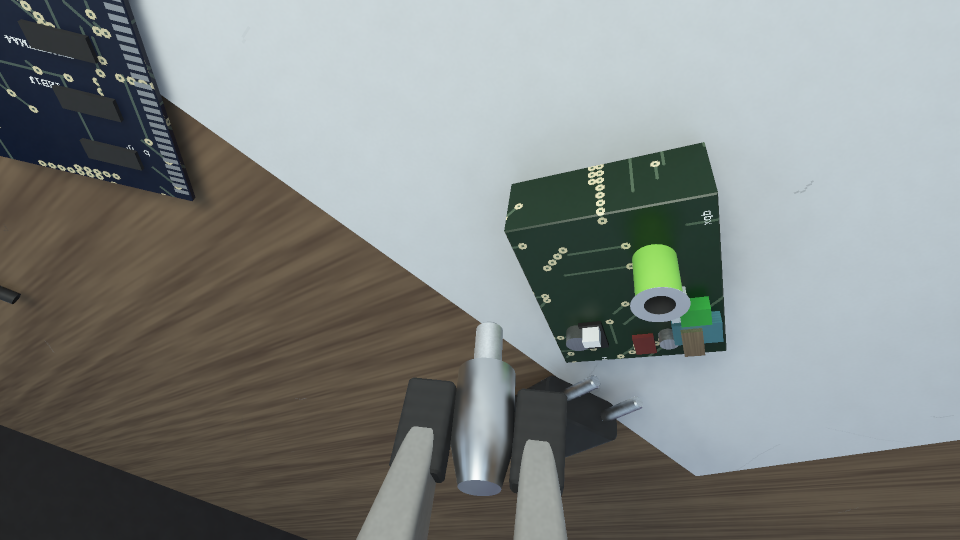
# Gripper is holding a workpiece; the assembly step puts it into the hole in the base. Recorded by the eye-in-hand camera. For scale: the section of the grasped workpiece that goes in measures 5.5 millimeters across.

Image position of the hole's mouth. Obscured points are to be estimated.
x=659, y=305

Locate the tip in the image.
x=489, y=327

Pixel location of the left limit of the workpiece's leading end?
x=480, y=327

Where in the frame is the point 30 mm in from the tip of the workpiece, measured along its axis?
x=480, y=473

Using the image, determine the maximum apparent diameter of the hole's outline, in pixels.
32 px

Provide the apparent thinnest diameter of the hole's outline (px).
18 px

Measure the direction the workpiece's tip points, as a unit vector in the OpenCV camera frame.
[0.07, -0.73, 0.68]

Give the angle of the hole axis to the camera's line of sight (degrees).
53°

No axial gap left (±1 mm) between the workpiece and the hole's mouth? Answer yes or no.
no

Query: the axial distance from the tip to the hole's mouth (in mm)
3.3 mm

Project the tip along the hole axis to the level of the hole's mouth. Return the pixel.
x=491, y=314

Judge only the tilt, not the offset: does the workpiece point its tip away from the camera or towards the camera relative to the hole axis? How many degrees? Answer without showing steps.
away, 2°

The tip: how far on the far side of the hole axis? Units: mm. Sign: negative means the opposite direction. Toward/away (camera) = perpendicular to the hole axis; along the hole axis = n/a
5.2

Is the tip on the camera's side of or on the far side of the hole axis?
far side
